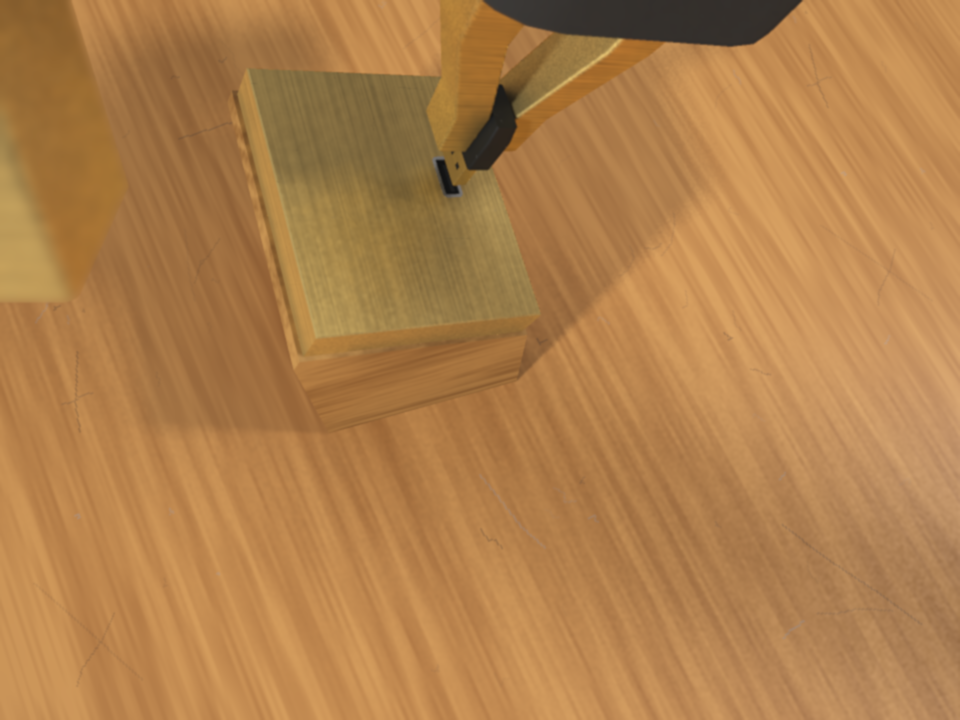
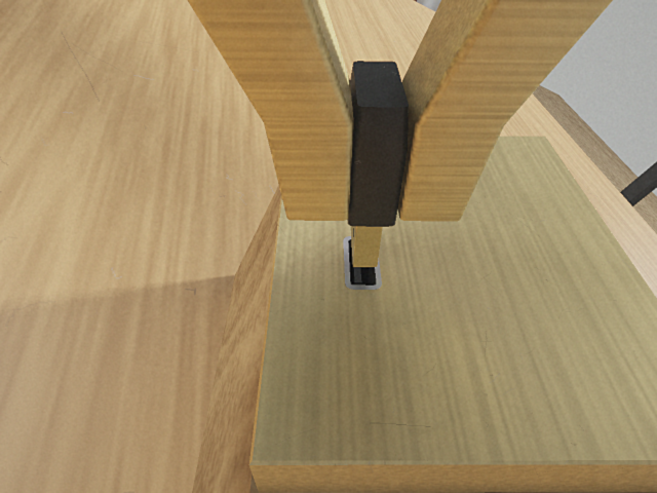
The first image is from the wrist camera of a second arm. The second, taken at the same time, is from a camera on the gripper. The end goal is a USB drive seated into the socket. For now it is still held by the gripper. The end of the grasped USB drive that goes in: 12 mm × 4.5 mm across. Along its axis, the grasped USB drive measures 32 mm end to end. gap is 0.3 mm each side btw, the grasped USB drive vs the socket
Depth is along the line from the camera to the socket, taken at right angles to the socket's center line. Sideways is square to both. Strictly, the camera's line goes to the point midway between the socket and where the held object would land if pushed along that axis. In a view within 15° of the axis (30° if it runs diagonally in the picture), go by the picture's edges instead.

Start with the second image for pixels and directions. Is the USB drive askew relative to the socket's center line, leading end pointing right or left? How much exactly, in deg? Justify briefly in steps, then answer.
Leading end at (363, 244)
30 mm back along its center line: (377, 96)
If it were straight, that would be at (377, 96)
The difference has a component of 0.0 px right
At about 7.0 px/mm, that's 0.0 / 7.0 = 0.0 mm
Its rear end leans asin(0.0 / 30) = 0° that way
Answer: 0 deg
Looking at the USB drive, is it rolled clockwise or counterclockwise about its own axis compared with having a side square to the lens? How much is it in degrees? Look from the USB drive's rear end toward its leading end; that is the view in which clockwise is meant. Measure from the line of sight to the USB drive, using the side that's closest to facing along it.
Counterclockwise, 7 deg
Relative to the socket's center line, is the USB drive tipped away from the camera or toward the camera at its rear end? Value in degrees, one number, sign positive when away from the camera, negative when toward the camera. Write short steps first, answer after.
If it were straight, the USB drive would be seen about 45° from end-on
It's seen about 45° from end-on
Its rear end leans 45 - 45 = 0°
Answer: 0
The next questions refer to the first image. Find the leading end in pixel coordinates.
(453, 168)
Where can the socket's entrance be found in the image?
(447, 176)
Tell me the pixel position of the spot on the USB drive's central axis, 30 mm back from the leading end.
(497, 110)
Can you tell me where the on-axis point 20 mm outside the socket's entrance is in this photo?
(474, 140)
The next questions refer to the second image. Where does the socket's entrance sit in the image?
(361, 261)
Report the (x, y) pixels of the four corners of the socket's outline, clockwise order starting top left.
(348, 239), (371, 239), (376, 285), (350, 285)
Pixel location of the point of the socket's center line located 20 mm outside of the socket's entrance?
(369, 179)
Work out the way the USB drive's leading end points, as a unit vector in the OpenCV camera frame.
[-0.01, 0.71, 0.71]
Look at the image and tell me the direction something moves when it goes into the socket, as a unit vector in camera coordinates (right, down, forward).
[-0.01, 0.71, 0.71]
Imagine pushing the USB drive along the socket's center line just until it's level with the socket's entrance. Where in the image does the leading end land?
(361, 261)
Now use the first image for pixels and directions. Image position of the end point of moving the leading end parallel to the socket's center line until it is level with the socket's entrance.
(447, 176)
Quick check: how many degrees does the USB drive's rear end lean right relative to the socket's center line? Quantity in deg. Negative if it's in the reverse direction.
0
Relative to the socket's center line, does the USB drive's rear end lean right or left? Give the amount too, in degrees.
0 deg
